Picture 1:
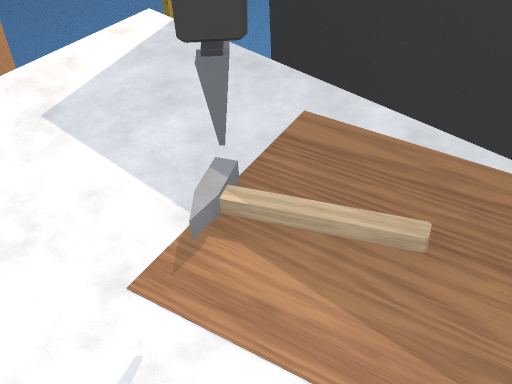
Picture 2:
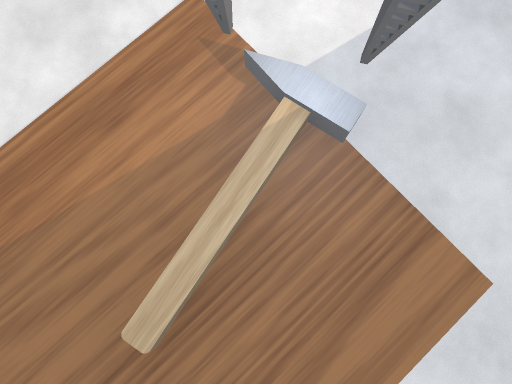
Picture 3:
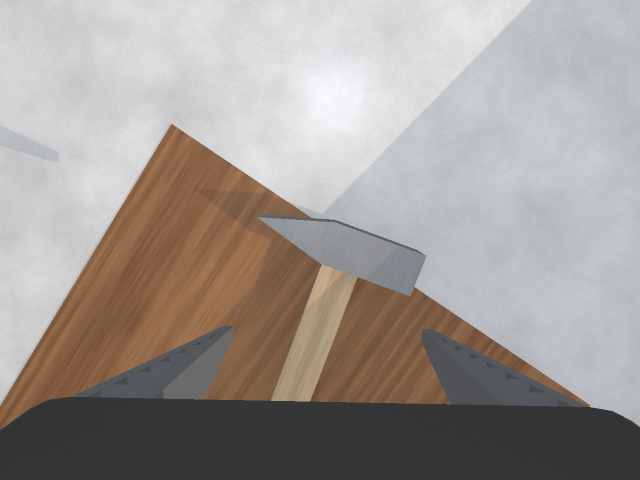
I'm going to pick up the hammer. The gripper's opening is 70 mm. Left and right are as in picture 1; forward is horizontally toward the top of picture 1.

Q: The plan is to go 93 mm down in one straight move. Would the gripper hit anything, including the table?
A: Yes.
